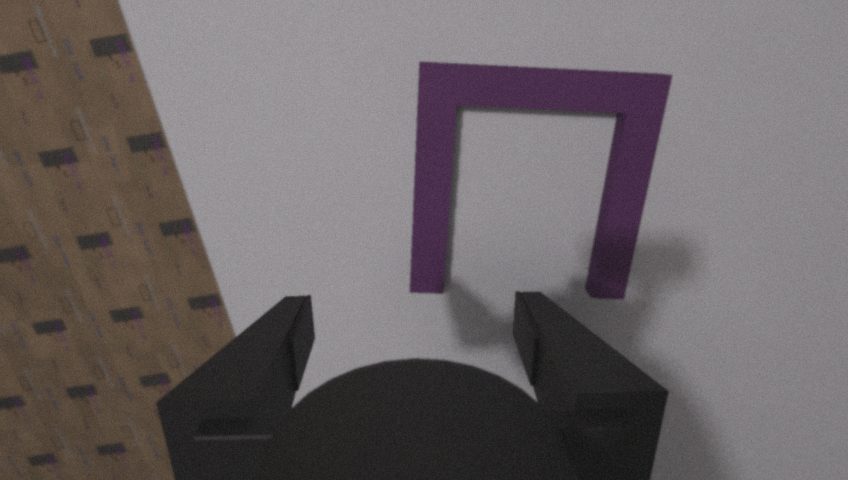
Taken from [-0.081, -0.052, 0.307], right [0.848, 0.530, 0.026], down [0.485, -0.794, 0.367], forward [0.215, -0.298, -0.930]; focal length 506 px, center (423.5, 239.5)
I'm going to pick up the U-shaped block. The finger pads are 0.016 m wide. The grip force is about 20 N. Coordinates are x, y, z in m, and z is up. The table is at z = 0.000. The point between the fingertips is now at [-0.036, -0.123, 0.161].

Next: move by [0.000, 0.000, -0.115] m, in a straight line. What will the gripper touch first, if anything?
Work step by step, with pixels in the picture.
Path of the gripper's tip: [413, 314] to [412, 207]
Height above the table: 0.161 m to 0.045 m
Nothing is in the way.
Answer: Nothing

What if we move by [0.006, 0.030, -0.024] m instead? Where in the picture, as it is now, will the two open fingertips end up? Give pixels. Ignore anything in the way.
[379, 226] and [562, 223]

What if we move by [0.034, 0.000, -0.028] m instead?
[403, 319] and [569, 316]

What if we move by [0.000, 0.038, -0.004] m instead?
[372, 219] and [581, 216]

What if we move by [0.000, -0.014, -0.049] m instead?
[318, 283] and [472, 280]
